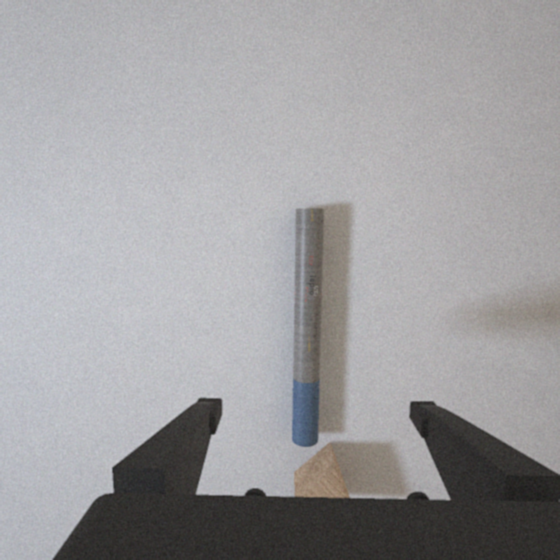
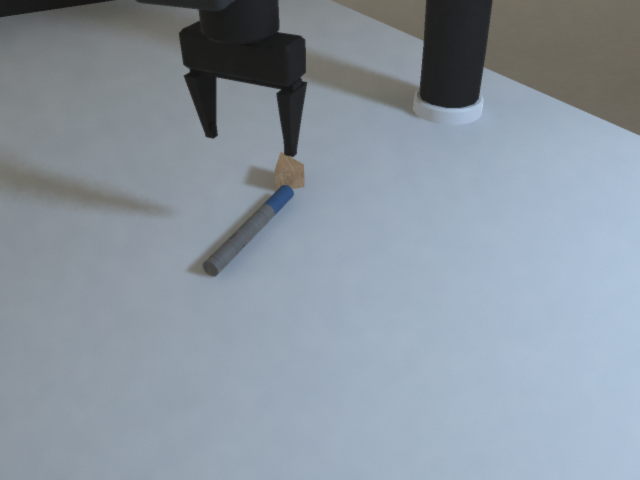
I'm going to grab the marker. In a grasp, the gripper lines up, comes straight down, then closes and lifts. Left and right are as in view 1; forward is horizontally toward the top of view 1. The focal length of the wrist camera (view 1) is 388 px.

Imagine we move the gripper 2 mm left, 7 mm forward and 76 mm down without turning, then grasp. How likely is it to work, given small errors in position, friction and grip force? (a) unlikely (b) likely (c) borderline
a

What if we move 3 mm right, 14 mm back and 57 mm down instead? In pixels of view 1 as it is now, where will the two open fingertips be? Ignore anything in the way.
(246, 381) and (380, 383)

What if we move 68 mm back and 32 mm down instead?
(236, 507) and (382, 510)

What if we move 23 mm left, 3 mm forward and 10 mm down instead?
(171, 386) and (345, 389)

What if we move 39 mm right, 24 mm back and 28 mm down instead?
(318, 429) and (474, 432)
